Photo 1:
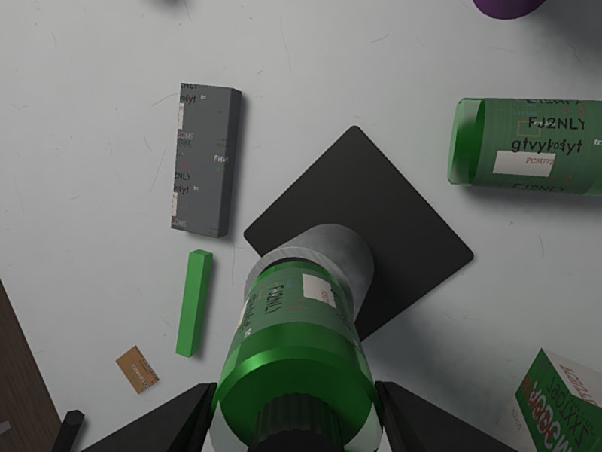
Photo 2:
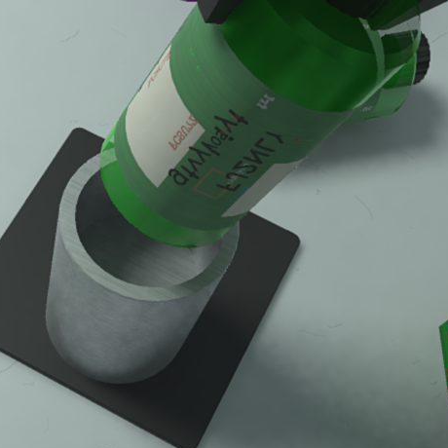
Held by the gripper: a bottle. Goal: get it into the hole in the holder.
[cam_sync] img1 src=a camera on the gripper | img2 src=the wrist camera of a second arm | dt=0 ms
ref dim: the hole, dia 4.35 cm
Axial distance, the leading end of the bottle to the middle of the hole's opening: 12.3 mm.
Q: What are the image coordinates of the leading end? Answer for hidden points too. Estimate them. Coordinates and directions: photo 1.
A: (296, 308)
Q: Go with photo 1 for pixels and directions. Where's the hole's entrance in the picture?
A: (296, 304)
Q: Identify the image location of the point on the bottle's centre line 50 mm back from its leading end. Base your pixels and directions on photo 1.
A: (296, 377)
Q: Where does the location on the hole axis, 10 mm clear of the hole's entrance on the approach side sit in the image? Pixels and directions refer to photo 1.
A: (289, 312)
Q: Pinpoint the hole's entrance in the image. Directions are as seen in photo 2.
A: (149, 219)
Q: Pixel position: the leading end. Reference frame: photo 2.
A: (166, 184)
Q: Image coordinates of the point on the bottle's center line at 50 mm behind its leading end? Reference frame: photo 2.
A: (275, 57)
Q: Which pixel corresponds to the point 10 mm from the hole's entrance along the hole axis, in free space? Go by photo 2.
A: (156, 200)
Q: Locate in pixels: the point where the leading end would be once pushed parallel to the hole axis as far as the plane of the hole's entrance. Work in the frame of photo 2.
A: (157, 208)
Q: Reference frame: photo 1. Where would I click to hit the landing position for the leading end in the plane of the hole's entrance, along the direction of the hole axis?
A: (304, 299)
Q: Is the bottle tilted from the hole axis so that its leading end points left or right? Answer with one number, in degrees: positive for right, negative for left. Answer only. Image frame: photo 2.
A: -15
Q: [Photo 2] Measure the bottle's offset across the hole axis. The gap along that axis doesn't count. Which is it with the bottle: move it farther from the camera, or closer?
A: Move it closer to the camera, 4.4 mm.
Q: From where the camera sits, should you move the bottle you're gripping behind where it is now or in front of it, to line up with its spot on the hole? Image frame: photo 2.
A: In front
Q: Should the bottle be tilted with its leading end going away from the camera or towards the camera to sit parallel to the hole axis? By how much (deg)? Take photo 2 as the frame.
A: away, 9 deg
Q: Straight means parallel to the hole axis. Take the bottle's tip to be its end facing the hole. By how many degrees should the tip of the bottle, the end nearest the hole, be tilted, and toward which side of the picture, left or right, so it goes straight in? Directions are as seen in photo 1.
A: 18° to the right
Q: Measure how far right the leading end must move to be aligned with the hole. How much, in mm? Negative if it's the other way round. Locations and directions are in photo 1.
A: -3.5
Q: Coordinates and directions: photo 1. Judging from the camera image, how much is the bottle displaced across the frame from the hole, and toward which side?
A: 3.5 mm toward the right
